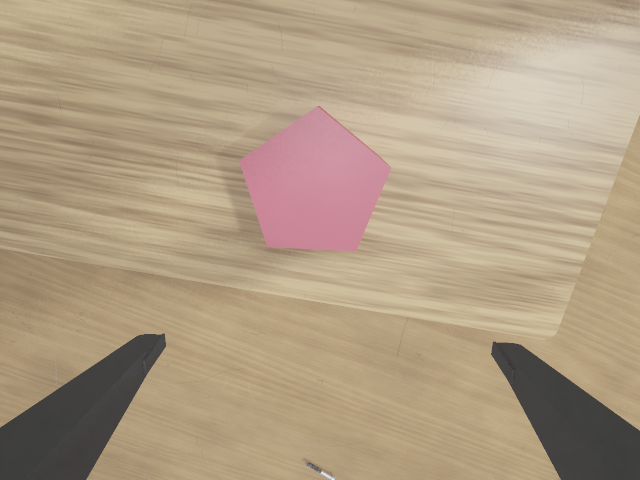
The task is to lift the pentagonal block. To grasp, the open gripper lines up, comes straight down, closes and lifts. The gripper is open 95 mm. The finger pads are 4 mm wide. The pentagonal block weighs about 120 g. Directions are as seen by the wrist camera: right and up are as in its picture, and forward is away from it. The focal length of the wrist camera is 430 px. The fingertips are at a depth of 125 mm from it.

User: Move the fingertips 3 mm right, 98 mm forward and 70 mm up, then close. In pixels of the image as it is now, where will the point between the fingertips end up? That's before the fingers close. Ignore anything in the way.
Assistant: (329, 163)

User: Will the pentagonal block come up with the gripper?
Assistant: Yes

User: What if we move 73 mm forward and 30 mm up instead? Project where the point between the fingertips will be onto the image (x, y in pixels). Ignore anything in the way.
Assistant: (324, 240)

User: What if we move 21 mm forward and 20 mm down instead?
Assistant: (325, 389)

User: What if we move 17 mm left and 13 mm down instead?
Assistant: (269, 389)

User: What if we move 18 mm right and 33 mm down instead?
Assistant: (387, 458)

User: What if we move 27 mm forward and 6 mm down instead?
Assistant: (326, 341)

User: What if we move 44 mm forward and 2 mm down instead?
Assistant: (325, 322)

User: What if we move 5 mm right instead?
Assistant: (345, 343)
